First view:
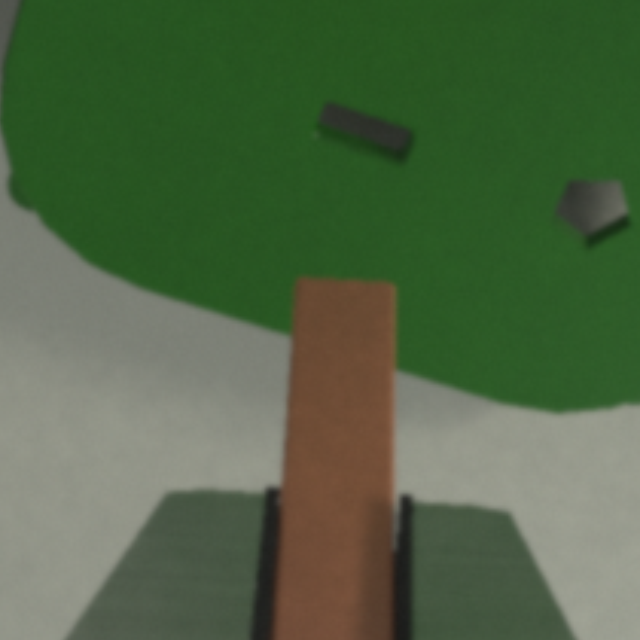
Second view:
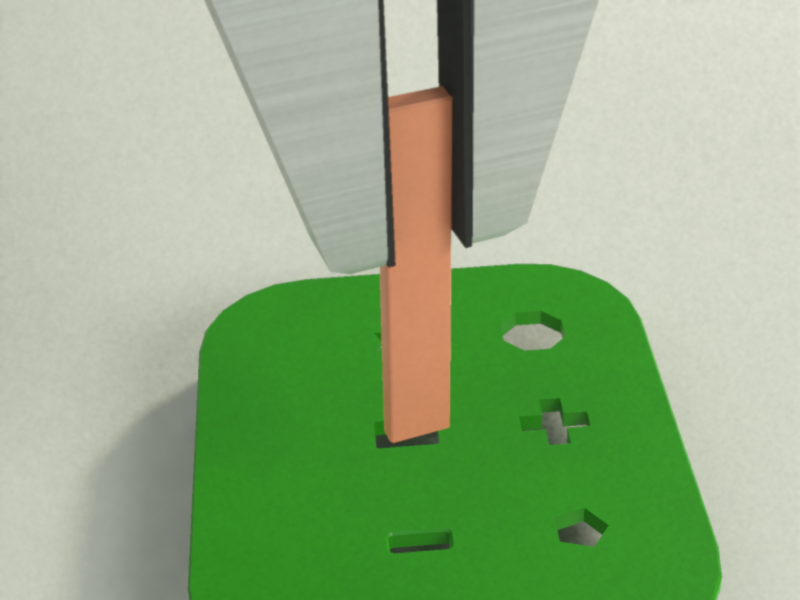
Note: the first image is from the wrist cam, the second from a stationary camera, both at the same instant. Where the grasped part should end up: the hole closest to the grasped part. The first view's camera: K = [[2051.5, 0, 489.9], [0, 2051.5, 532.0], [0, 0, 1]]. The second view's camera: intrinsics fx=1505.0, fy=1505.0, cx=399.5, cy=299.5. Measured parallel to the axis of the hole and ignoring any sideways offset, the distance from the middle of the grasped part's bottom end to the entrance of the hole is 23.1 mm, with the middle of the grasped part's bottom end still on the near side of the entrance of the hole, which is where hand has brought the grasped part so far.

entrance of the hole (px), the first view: (363, 133)
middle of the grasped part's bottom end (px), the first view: (344, 293)
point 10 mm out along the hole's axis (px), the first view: (361, 185)
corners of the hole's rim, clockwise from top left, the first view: (325, 101), (414, 132), (401, 164), (312, 134)
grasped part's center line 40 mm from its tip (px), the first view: (333, 617)
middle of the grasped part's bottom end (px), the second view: (416, 429)
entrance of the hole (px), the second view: (419, 540)
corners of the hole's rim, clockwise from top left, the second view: (388, 534), (449, 529), (451, 547), (389, 552)
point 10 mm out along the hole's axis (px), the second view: (417, 487)
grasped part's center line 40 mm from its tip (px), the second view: (414, 160)
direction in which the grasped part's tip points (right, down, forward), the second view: [0.01, 0.79, 0.62]
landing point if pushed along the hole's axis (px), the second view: (421, 557)
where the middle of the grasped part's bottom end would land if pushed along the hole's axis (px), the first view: (352, 163)

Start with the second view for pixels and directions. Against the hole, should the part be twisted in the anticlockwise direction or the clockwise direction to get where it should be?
clockwise

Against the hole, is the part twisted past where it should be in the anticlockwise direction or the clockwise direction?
anticlockwise

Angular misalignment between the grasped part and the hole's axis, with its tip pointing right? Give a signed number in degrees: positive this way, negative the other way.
-1

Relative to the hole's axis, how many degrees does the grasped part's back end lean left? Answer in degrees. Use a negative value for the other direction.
-1

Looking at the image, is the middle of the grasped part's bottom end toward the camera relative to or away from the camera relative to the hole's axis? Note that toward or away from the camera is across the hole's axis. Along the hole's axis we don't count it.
toward

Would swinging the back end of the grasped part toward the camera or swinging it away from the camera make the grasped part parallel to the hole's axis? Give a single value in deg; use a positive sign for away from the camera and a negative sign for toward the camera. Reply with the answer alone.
1
